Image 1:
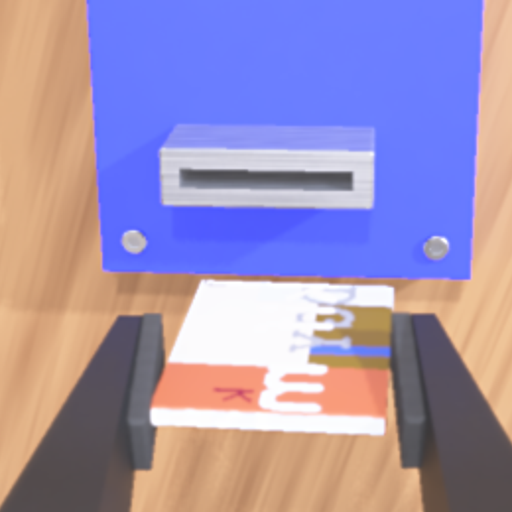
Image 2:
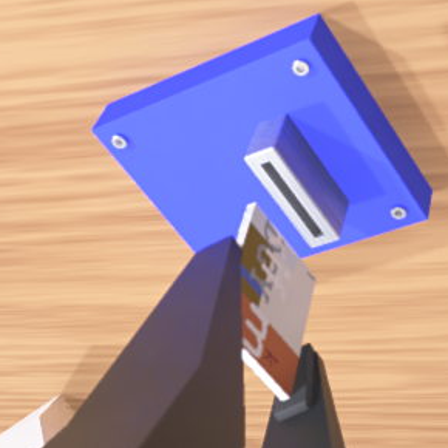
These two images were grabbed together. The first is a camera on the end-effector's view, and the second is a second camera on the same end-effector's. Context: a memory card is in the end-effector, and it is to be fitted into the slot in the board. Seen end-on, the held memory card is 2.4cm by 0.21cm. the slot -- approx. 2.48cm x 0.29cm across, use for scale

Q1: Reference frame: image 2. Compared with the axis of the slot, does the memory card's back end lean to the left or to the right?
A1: right
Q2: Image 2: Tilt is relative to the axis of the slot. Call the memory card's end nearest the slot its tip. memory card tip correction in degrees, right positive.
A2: 2
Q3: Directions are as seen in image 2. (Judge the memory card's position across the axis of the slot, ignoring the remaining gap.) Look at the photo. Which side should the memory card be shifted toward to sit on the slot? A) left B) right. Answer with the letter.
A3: A
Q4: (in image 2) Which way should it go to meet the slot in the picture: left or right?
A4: Left
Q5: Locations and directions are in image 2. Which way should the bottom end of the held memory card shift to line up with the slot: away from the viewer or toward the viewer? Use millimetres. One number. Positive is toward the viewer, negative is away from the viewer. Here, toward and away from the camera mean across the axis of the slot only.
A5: -9.4
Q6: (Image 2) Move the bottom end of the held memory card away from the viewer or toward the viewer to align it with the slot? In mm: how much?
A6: 9.4 mm away
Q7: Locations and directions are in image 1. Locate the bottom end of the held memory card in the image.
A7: [297, 290]
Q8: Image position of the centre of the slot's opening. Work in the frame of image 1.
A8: [266, 180]
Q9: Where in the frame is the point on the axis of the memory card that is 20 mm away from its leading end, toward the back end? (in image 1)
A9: [279, 365]
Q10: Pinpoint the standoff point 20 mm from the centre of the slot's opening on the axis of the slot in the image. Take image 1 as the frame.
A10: [251, 227]
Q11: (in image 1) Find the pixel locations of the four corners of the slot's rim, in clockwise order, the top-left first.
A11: [178, 168], [353, 171], [353, 191], [179, 188]
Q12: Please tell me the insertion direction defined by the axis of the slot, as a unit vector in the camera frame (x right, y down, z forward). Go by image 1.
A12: [0.07, -0.33, 0.94]
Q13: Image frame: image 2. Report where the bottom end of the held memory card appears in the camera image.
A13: [283, 242]
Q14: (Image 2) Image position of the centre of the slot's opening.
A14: [293, 200]
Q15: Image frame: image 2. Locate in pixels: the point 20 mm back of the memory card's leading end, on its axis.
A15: [263, 313]
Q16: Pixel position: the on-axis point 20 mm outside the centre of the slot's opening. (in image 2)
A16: [273, 260]
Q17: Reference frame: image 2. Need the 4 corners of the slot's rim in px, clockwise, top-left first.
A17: [259, 164], [269, 160], [324, 235], [314, 238]
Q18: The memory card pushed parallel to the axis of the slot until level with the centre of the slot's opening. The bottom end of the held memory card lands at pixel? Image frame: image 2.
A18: [305, 173]
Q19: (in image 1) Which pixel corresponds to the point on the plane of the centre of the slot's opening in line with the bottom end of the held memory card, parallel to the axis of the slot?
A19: [308, 229]
